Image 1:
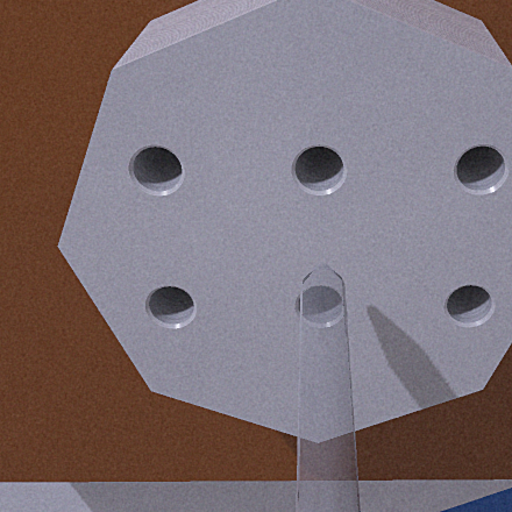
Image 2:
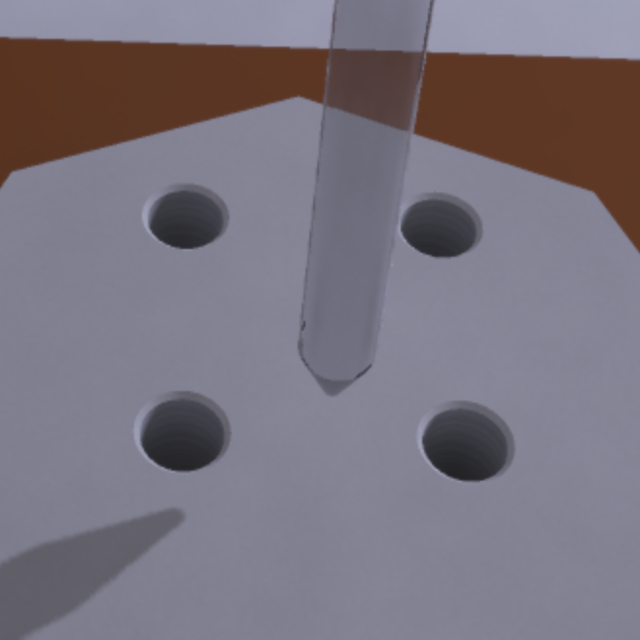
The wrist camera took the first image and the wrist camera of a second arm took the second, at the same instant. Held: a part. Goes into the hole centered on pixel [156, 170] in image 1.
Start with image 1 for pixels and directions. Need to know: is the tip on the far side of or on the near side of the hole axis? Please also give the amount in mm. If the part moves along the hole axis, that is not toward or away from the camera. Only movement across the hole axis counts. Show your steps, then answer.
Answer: Image 1: tip at (322, 267), hole at (156, 170)
Image 2: tip at (331, 388), hole at (439, 224)
Let g be the gap along the axis, d the offset away from image 1's camera, and s the offset to the right in image 1
s ≈ 38.5 mm
In image 1 it looks 4.4 mm out along the axis: 0.45 g + 0.87 d - 0.21 s = 4.4
In image 2 it looks -21.5 mm out along the axis: 0.67 g - 0.01 d - 0.75 s = -21.5
Solving: g = 11.1 mm, d = 8.6 mm
=> far side, 8.6 mm

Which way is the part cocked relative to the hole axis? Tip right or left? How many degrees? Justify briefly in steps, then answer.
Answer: Tip at (322, 267)
50 mm back along its center line: (326, 435)
If it were straight, that would be at (320, 431)
The difference has a component of 7.4 px right
At about 6.3 px/mm, that's 7.4 / 6.3 = 1.2 mm
Its back end leans asin(1.2 / 50) = 1° that way, so its tip points left
=> left, 1°

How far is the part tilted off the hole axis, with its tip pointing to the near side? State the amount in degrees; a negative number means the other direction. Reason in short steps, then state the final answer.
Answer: If it were straight, the part would be seen about 31° from end-on
It's seen about 32° from end-on
Its back end leans 32 - 31 = 1° to the far side, so its tip points to the near side
=> 1

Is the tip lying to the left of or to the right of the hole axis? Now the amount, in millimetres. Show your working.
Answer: Tip at (322, 267), hole at (156, 170)
Gap along the axis ≈ 10.9 mm
Pushed straight in, it lands at (322, 241)
Its miss has a component of 177.1 px right
Scale that way ≈ 4.6 px/mm
Offset = 177.1 / 4.6 = 38.5 mm
=> right, 38.5 mm
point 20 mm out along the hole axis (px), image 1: (137, 213)
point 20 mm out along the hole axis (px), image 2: (460, 123)
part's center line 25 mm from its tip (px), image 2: (349, 255)
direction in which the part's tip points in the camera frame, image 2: [0.00, 0.71, 0.71]
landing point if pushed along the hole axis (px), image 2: (323, 440)

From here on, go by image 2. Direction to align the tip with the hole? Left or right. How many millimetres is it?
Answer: right, 9.3 mm

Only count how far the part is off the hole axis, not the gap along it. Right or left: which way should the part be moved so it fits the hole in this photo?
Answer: right
